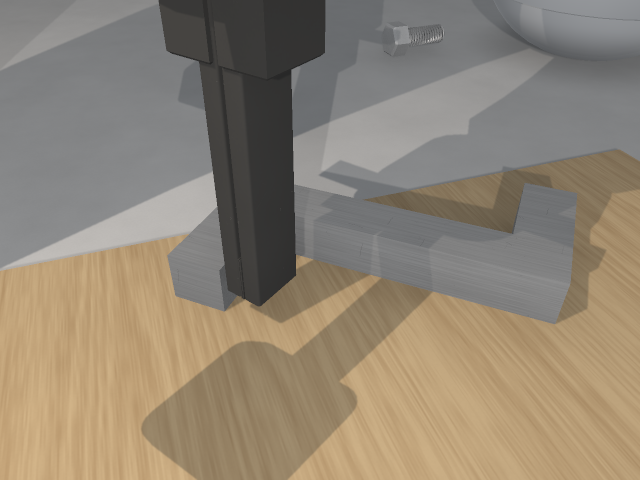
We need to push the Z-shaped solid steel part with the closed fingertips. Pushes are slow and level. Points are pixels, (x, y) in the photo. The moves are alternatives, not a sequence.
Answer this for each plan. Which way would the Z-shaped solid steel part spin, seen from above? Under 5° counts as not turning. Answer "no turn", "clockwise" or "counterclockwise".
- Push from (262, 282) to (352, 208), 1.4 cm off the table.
clockwise
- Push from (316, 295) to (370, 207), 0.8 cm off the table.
clockwise
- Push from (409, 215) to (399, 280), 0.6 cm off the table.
clockwise
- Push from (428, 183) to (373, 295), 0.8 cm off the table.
clockwise
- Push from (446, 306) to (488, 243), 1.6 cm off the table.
counterclockwise
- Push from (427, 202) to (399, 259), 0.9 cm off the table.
clockwise
